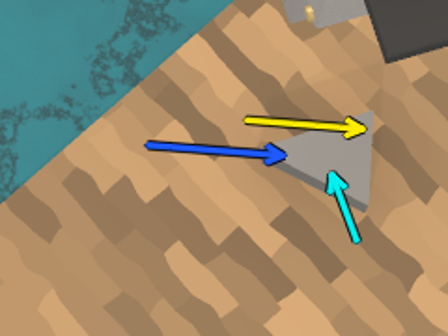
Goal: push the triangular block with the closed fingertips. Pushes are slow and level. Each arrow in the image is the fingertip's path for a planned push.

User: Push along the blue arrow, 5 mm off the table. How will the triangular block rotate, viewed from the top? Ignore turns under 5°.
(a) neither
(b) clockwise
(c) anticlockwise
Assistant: a
